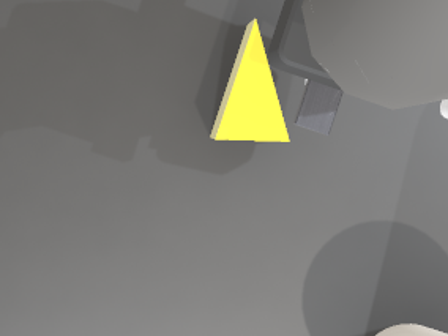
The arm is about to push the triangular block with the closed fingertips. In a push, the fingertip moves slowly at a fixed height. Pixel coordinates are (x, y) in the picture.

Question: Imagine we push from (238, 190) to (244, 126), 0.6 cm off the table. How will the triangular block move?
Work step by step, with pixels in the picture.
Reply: In the picture, it goes mostly up.
The center of mass is at (249, 100).
The push's line passes through the center of mass.
Pushing up, through the center of mass, slides it with almost no turn.
Answer: It slides along with almost no turn.
